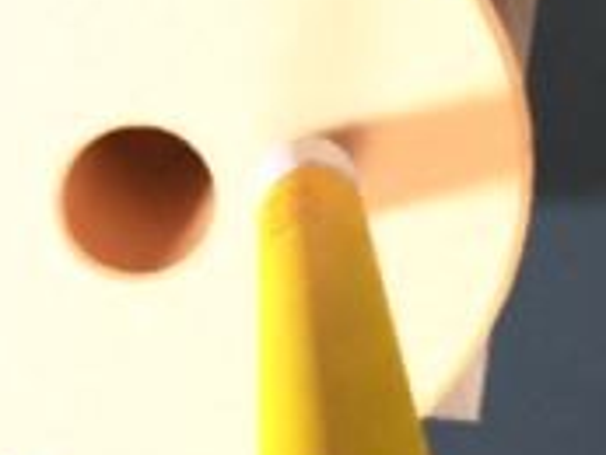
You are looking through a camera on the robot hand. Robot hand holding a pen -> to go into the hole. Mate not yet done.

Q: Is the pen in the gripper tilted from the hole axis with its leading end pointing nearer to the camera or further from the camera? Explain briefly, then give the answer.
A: Leading end at (307, 183)
50 mm back along its center line: (329, 356)
If it were straight, that would be at (315, 406)
The difference has a component of 50.5 px nearer to the camera
At about 14.1 px/mm, that's 50.5 / 14.1 = 3.6 mm
Its tail end leans asin(3.6 / 50) = 4° that way, so its leading end points further from the camera
Final answer: further

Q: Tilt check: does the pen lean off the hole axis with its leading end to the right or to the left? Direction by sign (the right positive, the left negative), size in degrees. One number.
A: -1

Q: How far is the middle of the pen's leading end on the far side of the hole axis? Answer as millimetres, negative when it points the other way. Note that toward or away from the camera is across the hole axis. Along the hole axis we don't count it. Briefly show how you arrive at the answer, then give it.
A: Leading end at (307, 183), hole at (138, 201)
Gap along the axis ≈ 0.4 mm
Pushed straight in, it lands at (307, 182)
Its miss has a component of 37.1 px nearer to the camera
Scale that way ≈ 9.93 px/mm
Offset = 37.1 / 9.93 = 3.7 mm
Final answer: -3.7

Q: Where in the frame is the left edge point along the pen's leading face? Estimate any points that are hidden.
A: (267, 179)

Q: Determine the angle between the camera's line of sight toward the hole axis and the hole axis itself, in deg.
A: 19 degrees

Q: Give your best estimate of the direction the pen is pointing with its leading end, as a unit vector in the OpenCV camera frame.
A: [-0.08, -0.02, 1.00]

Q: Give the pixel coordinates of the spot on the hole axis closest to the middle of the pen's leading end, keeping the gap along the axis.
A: (138, 203)
